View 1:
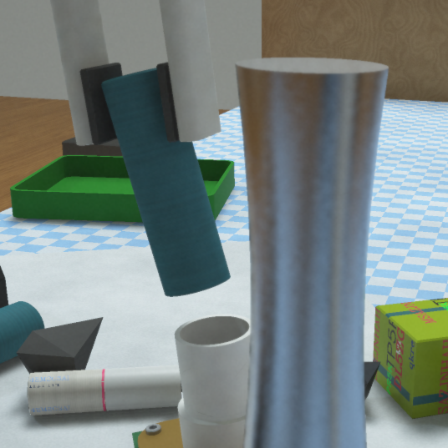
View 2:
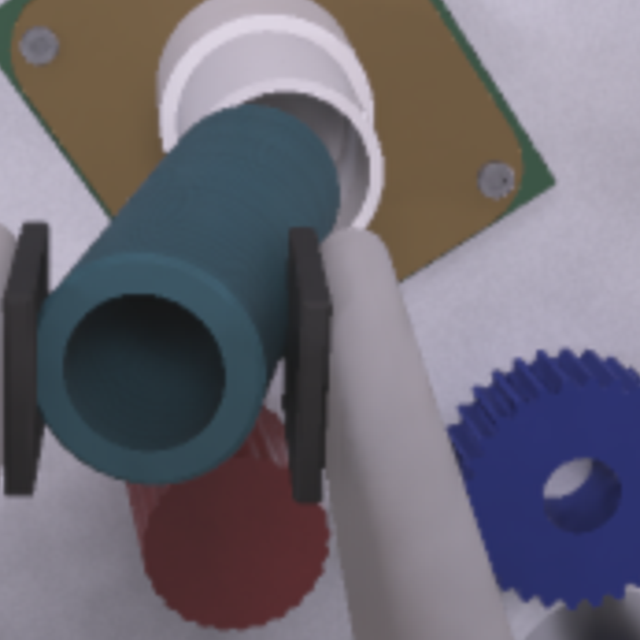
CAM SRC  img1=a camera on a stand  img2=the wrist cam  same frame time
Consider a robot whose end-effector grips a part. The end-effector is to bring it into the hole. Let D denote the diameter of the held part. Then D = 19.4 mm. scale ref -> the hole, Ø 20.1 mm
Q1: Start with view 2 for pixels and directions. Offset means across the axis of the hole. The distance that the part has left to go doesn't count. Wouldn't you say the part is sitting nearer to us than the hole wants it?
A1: Yes
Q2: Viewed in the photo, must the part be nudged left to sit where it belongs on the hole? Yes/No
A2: No
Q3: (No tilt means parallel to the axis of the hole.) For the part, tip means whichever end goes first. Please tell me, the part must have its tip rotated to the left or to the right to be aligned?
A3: To the left.
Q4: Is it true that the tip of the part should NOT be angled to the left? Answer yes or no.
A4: no
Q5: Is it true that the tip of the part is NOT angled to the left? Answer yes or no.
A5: yes
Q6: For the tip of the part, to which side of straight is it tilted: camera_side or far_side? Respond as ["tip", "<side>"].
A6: ["tip", "far_side"]
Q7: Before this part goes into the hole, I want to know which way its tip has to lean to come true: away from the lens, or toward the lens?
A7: Toward the lens
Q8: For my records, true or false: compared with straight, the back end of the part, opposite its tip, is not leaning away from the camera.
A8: True
